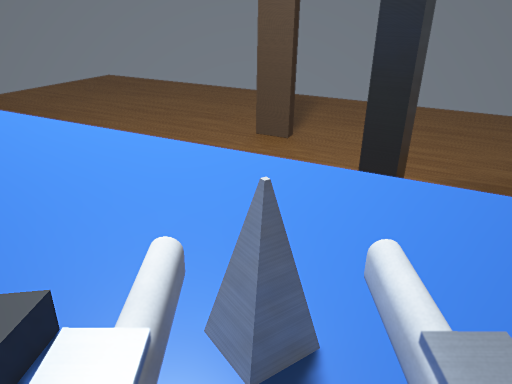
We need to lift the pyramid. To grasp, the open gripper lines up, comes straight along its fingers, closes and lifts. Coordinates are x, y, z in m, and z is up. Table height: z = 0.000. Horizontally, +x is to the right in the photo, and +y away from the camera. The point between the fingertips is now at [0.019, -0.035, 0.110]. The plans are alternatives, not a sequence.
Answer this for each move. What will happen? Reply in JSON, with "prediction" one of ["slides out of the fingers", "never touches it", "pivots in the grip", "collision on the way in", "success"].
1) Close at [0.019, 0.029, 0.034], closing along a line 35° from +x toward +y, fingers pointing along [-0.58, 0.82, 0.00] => {"prediction": "success"}
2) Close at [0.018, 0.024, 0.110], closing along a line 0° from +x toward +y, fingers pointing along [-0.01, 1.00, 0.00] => {"prediction": "never touches it"}
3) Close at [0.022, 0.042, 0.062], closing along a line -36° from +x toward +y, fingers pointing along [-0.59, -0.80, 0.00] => {"prediction": "slides out of the fingers"}
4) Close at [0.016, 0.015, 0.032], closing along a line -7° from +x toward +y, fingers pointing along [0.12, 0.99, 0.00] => {"prediction": "slides out of the fingers"}
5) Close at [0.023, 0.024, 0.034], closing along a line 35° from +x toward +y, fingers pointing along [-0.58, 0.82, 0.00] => {"prediction": "success"}
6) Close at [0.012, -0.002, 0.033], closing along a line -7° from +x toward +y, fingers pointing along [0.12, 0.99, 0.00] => {"prediction": "never touches it"}
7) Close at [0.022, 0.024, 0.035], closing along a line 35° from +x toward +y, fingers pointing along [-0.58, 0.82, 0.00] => {"prediction": "success"}
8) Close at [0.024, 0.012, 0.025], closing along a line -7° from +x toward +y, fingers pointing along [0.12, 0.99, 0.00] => {"prediction": "slides out of the fingers"}
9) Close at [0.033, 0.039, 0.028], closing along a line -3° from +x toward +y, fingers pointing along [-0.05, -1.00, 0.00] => {"prediction": "collision on the way in"}
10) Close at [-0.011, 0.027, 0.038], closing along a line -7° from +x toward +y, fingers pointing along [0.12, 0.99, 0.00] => {"prediction": "collision on the way in"}
